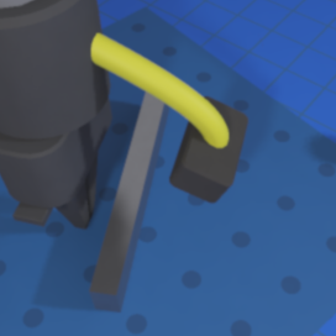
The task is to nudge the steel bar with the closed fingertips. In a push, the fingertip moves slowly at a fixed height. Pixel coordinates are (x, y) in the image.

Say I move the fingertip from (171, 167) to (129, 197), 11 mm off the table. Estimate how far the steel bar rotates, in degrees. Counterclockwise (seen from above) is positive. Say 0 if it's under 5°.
0
